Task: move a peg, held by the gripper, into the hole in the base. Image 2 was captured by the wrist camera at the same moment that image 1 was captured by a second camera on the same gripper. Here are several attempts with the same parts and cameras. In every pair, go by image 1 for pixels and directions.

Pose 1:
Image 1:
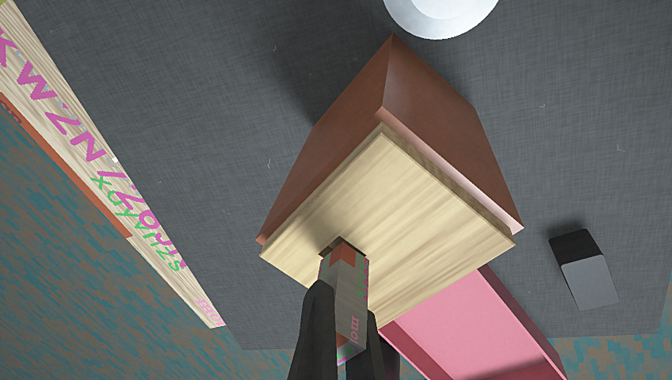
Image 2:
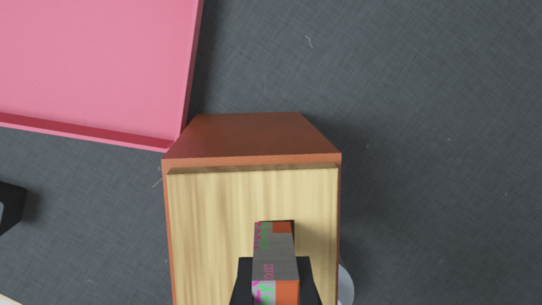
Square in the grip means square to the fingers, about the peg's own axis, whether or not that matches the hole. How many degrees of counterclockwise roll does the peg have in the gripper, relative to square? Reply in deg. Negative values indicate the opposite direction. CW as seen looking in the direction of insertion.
0
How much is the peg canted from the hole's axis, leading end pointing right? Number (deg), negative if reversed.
-3
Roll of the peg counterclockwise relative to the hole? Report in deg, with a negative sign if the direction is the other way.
-1

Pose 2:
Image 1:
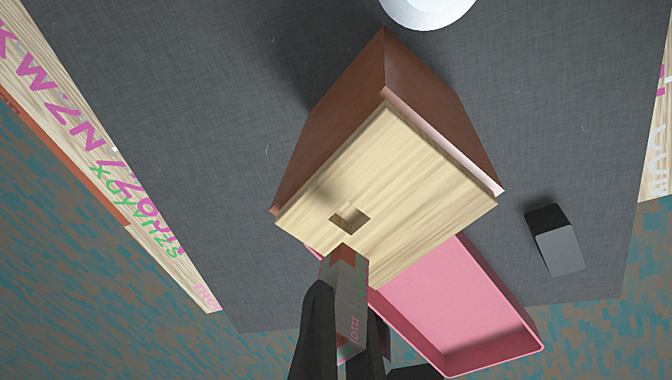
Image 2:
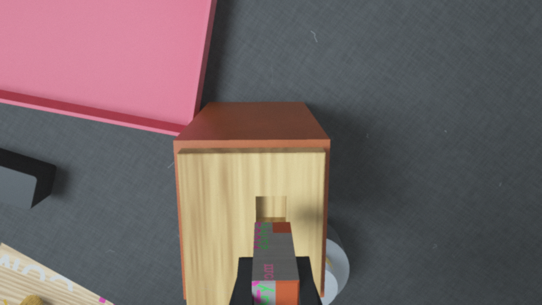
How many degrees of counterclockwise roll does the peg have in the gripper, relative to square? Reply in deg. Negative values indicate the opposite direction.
0
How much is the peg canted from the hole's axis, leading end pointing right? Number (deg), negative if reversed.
0
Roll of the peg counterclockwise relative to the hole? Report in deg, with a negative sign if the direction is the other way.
0

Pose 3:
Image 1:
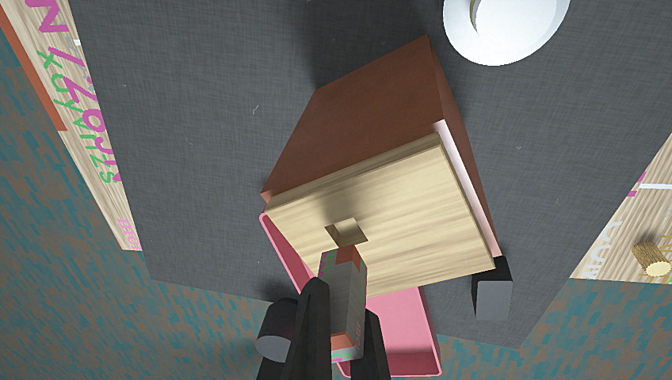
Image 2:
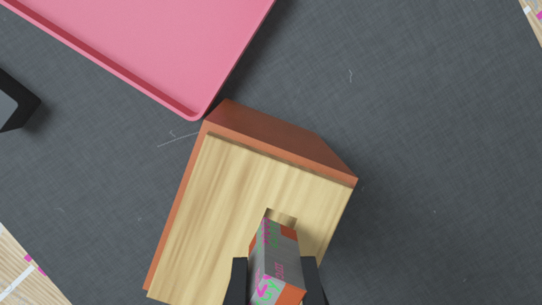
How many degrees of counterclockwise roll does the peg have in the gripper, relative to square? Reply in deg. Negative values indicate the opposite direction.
-26
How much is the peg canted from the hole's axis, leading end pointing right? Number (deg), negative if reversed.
-3
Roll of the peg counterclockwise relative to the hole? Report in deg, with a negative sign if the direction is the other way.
-4

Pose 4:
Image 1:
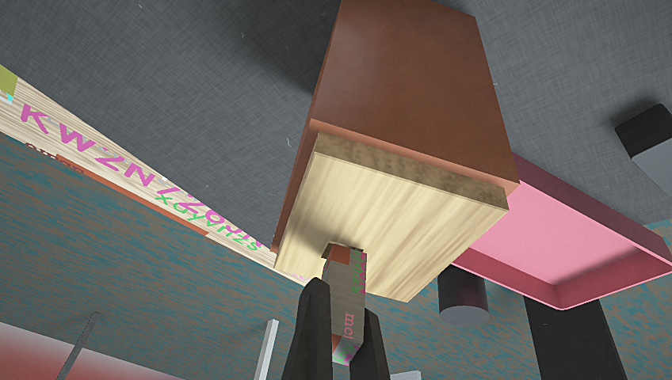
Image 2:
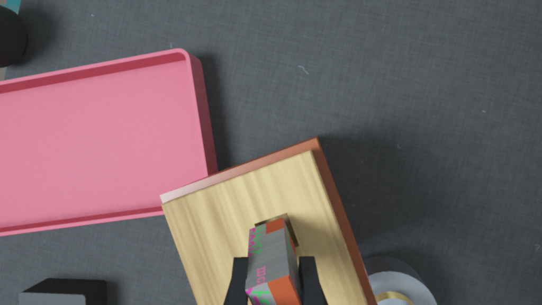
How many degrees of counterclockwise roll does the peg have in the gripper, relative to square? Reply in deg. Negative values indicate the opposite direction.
21
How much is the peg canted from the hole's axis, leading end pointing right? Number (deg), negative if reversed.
0
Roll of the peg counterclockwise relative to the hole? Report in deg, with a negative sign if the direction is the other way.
0

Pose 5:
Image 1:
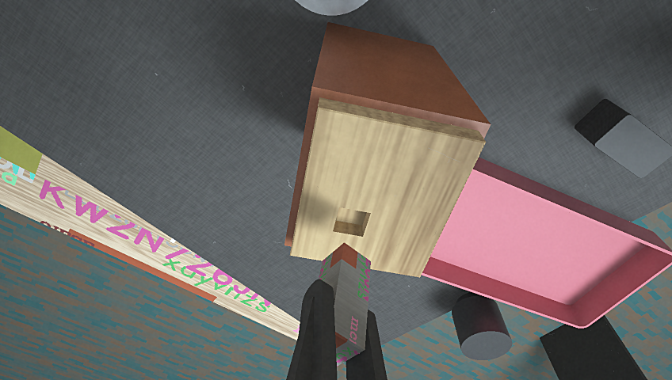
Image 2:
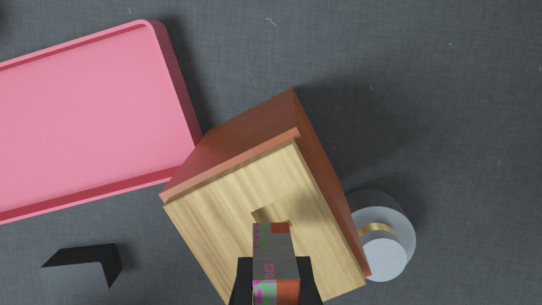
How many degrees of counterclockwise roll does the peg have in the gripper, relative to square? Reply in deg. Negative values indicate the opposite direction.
0
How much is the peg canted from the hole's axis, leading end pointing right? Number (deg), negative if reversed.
5
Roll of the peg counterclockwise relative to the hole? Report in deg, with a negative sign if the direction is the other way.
-27
